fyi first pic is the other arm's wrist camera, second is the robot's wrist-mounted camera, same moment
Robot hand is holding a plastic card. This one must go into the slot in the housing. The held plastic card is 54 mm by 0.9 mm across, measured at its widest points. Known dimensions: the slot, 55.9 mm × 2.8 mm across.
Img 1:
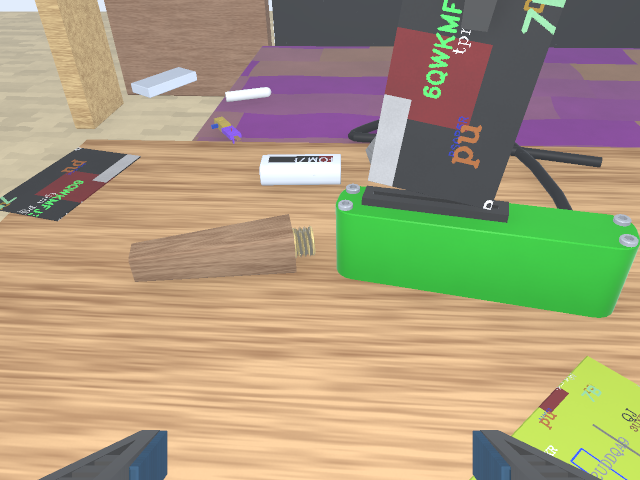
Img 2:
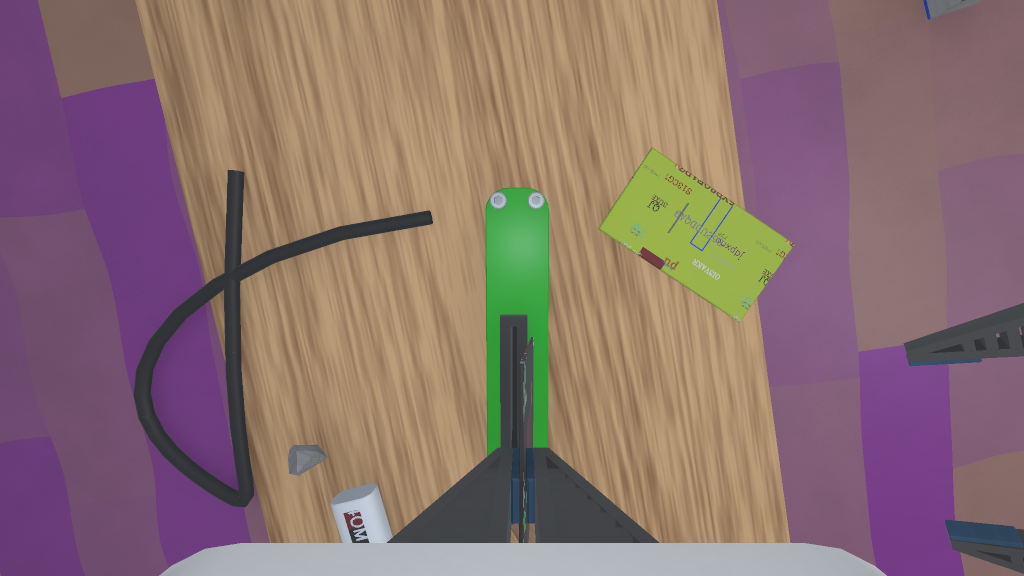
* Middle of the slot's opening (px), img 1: (434, 199)
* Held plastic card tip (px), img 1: (428, 194)
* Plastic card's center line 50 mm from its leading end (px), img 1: (458, 82)
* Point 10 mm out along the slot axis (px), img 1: (436, 180)
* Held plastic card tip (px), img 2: (532, 404)
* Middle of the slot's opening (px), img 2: (513, 392)
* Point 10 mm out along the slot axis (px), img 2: (513, 401)
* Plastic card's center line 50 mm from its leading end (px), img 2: (527, 441)
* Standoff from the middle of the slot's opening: 7 mm
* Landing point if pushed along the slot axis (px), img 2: (531, 398)
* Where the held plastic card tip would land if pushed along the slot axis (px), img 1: (426, 207)
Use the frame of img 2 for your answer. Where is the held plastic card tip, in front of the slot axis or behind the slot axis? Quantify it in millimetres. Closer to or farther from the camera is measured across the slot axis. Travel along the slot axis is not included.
Behind, 3 mm
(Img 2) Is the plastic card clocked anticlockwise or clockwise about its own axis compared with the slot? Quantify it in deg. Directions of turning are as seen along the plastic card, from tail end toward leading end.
0°
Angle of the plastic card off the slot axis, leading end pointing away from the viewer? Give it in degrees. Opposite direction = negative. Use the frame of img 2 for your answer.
8
